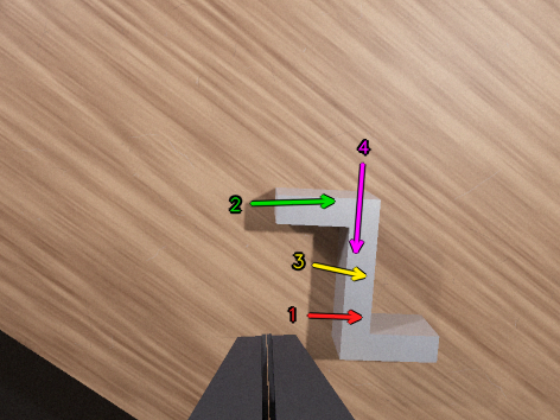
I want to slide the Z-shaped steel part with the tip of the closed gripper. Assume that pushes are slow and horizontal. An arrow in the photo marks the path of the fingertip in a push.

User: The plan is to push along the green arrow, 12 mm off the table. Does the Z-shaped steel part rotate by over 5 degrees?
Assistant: Yes.
